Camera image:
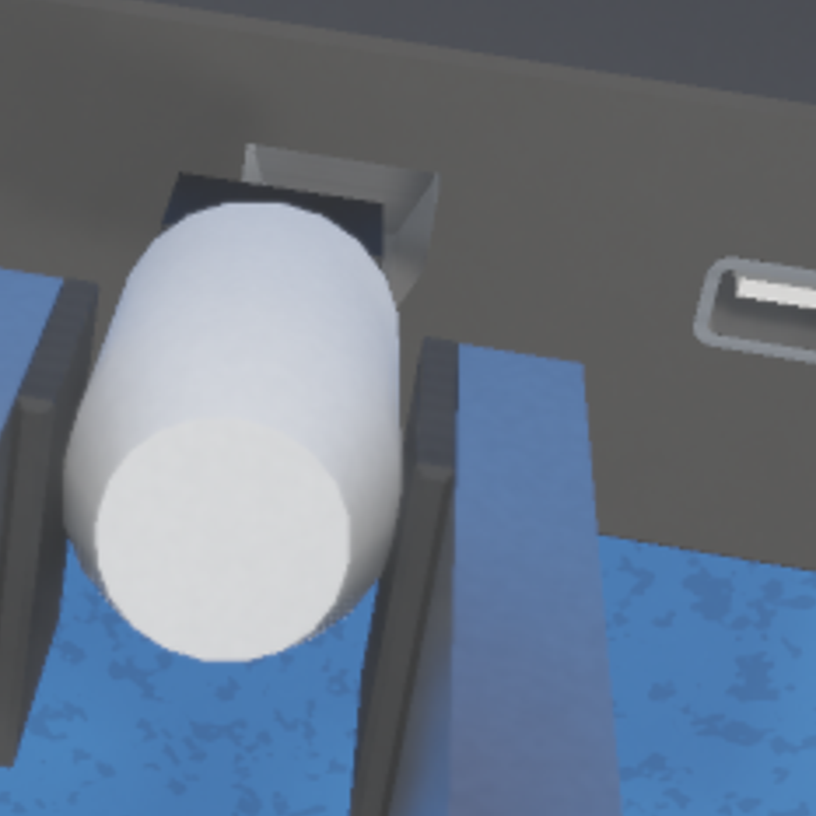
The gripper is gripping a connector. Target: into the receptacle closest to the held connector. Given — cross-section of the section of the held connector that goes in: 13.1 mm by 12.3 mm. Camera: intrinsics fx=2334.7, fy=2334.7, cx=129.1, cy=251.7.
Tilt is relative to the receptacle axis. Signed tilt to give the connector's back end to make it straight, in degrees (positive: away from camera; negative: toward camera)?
+14°

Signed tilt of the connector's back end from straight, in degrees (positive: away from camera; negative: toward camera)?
-14°

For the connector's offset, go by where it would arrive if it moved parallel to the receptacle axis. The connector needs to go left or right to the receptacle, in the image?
Right

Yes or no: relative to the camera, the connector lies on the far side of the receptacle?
No
